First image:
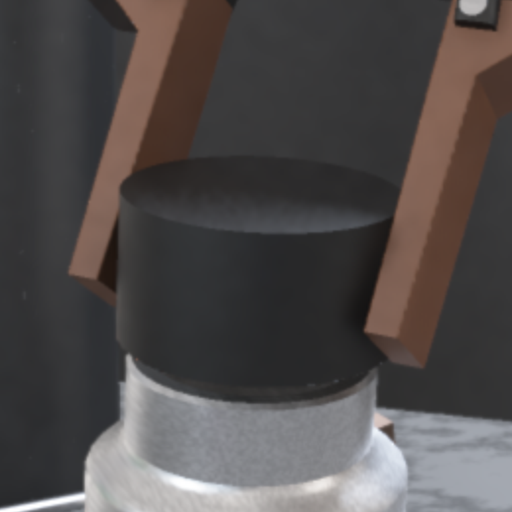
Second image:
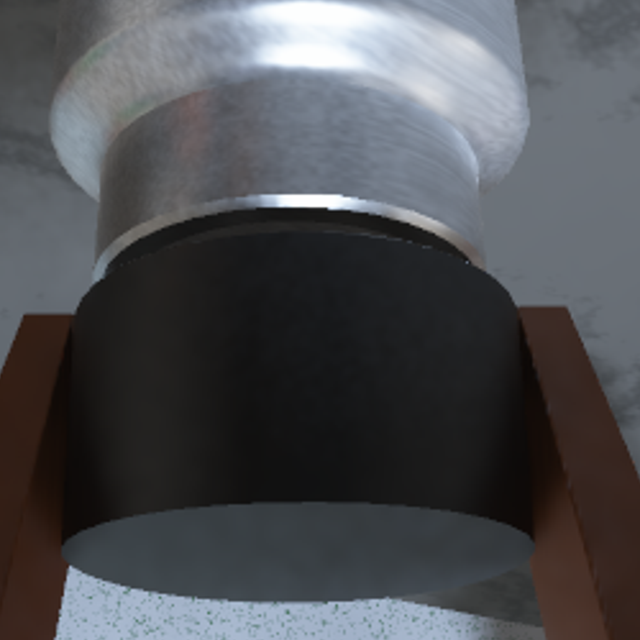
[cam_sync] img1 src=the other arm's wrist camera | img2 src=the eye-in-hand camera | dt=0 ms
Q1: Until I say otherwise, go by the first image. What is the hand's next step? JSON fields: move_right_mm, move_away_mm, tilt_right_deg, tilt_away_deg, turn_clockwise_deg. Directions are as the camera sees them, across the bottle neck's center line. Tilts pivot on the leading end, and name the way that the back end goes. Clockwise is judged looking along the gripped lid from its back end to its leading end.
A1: {"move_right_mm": -0.5, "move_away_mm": 0.4, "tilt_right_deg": 0, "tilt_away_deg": 0, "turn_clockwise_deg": 0}
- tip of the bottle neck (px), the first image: (252, 355)
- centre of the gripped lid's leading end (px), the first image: (257, 334)
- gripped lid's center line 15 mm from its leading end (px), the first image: (261, 248)
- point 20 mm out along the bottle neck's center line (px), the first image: (258, 241)
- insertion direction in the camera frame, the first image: [-0.06, 0.97, 0.23]
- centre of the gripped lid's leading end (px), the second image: (296, 330)
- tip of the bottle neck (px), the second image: (290, 296)
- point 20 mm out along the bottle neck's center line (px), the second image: (291, 476)
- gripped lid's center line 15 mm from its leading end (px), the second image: (297, 466)
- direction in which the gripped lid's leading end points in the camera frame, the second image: [0.00, -0.91, 0.42]
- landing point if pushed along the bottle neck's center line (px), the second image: (295, 296)
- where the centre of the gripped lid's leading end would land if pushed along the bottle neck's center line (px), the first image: (256, 356)
